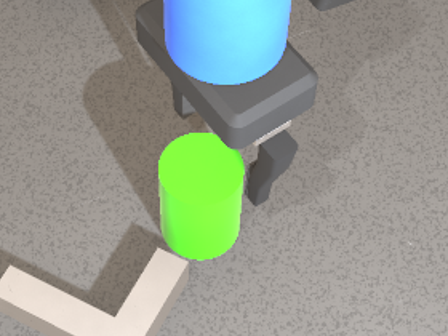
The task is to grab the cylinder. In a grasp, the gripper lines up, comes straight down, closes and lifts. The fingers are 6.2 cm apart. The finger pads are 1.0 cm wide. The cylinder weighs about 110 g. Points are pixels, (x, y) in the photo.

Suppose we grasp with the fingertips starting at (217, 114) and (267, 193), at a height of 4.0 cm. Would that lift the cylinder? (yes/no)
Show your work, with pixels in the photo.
Way in: clear.
Between the pads: nothing. They close 0.5 cm to the side of it.
Answer: no
